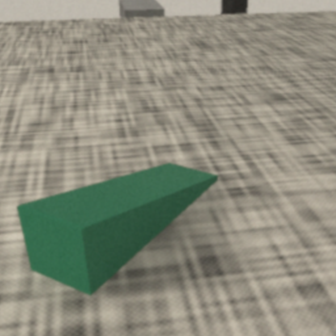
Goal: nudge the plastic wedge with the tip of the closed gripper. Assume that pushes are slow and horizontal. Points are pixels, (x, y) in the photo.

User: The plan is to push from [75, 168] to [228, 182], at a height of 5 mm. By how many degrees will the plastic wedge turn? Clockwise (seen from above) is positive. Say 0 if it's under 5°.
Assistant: 34
